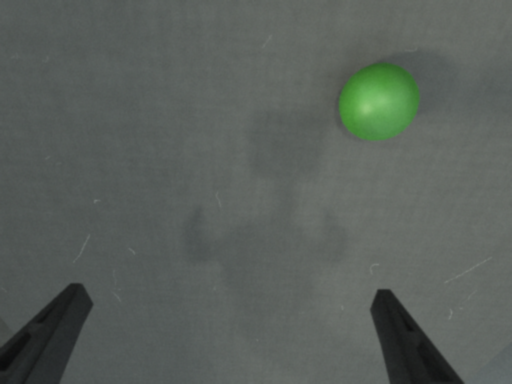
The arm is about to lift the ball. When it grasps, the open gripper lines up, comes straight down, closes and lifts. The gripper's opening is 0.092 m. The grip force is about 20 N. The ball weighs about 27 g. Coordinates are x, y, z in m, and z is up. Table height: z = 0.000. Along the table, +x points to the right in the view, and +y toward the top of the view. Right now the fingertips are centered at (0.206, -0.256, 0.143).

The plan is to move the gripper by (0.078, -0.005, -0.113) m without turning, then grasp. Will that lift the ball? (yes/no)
no
